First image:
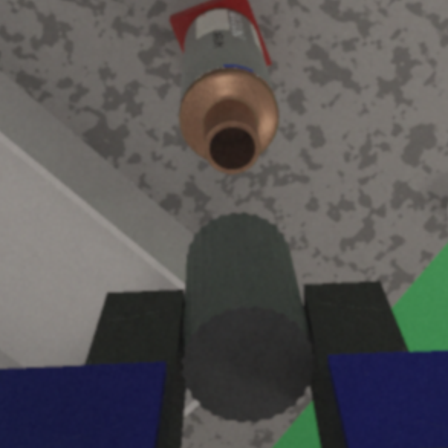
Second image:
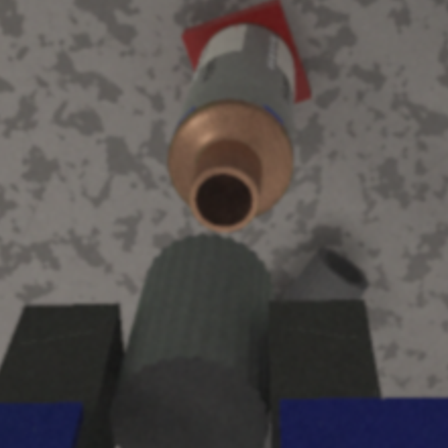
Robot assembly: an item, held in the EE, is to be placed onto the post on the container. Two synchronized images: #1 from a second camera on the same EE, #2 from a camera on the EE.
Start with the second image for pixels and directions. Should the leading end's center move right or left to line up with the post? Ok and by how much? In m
0.0001 m left

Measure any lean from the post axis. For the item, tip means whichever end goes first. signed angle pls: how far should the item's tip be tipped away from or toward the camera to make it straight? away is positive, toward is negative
+3°

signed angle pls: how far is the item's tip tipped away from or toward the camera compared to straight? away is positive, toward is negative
-3°

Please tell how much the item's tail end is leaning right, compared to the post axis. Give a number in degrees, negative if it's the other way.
1

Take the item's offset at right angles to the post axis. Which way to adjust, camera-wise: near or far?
Far.
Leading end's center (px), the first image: (238, 260)
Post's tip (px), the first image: (232, 148)
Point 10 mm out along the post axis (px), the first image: (234, 166)
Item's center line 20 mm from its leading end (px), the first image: (244, 323)
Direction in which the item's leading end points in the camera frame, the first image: [-0.03, -0.25, 0.97]
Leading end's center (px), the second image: (208, 290)
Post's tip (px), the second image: (223, 200)
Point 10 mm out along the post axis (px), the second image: (220, 222)
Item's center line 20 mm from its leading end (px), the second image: (196, 372)
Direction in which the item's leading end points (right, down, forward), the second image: [0.03, -0.39, 0.92]
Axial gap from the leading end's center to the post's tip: 0.0430 m
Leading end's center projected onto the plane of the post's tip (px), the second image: (227, 182)
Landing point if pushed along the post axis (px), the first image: (229, 162)
